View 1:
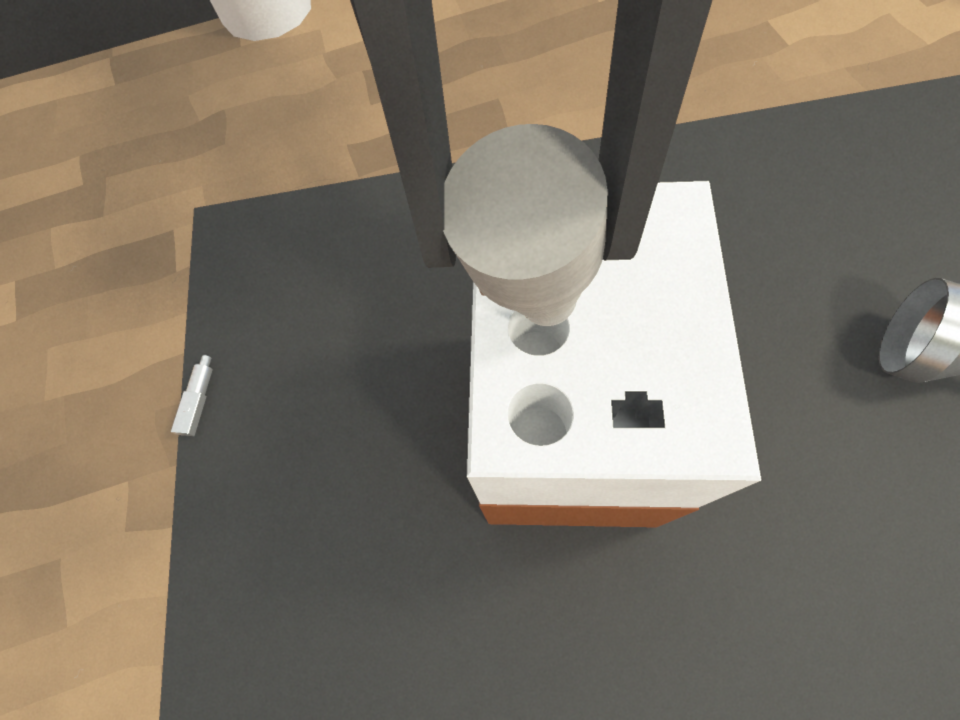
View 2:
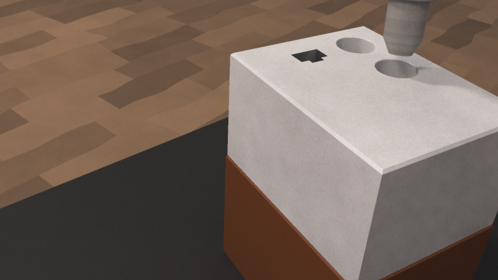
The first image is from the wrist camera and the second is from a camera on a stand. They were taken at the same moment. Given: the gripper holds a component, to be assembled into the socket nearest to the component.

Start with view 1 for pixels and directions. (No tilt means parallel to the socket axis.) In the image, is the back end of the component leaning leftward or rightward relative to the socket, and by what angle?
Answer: Leftward, 7°
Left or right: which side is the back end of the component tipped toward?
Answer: Left
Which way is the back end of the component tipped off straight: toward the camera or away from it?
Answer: The back end is tipped toward the camera.
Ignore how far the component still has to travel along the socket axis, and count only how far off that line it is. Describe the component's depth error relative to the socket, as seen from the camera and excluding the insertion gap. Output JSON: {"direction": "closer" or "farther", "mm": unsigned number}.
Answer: {"direction": "farther", "mm": 2.7}
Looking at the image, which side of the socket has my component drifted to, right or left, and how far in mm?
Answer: Right, 2.3 mm
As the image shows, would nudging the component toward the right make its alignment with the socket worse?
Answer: Yes
